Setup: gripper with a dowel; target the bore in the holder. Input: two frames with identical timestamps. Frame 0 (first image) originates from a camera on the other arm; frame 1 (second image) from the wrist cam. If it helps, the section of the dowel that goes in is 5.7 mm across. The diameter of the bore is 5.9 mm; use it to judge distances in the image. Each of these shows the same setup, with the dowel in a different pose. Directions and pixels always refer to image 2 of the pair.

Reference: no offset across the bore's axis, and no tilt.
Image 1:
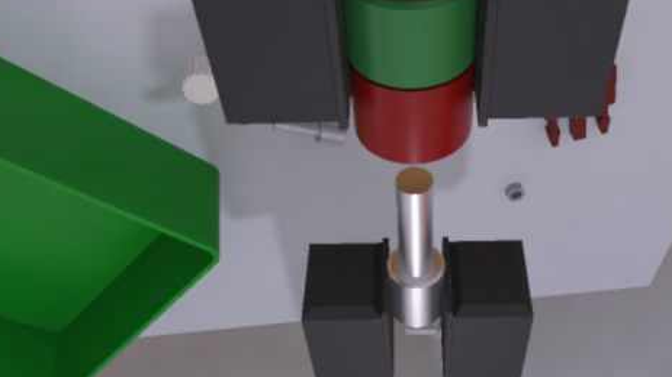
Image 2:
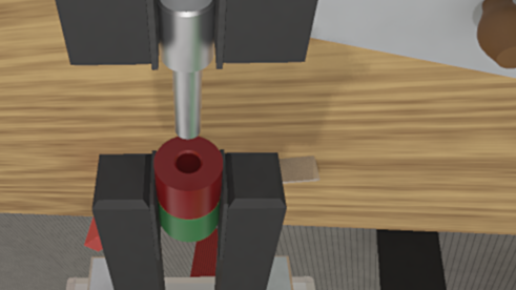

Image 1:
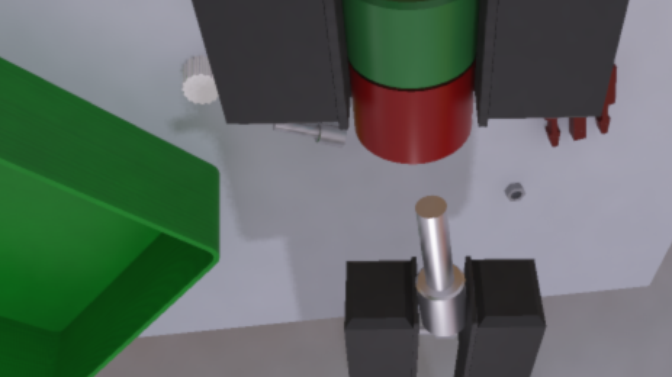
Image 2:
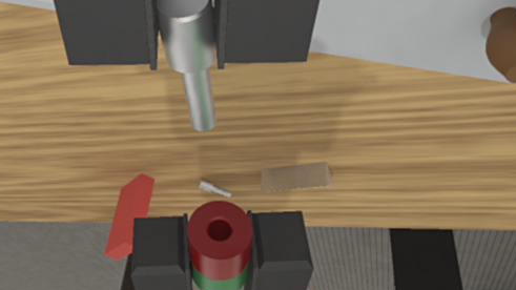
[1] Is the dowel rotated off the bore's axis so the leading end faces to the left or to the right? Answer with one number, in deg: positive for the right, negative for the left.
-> 5
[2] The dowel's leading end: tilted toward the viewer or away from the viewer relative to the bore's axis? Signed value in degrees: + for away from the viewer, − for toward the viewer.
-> 3
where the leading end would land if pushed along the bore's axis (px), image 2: (205, 193)

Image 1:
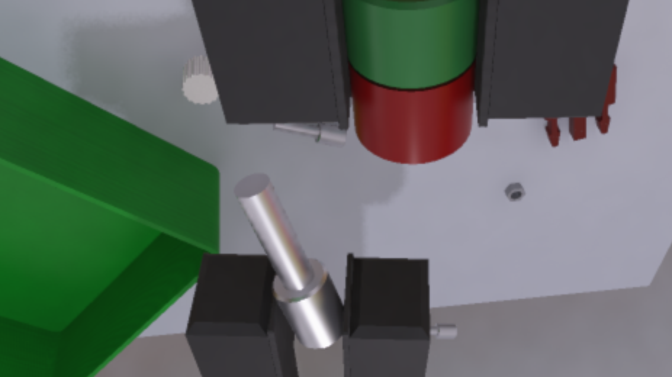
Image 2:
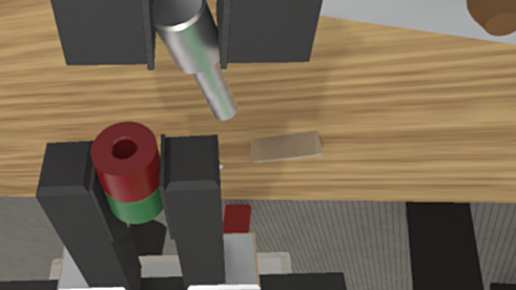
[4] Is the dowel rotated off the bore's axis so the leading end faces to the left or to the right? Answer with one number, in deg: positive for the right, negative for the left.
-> 14
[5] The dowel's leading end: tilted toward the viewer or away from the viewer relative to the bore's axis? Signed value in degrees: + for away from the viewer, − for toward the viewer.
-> 6
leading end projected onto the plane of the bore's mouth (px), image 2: (225, 142)

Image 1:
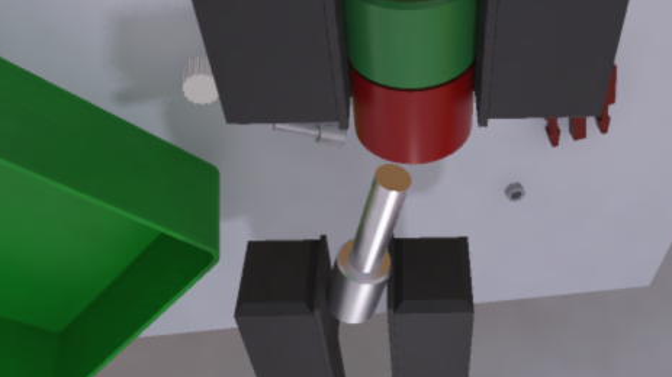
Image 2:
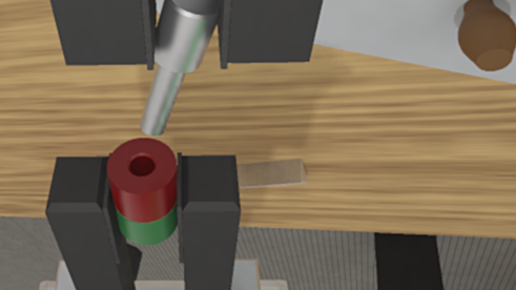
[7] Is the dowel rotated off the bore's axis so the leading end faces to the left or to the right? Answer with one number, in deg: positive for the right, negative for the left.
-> -15
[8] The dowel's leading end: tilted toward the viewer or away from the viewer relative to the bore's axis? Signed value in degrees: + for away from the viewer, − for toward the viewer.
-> 3
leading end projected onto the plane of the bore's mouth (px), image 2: (155, 160)
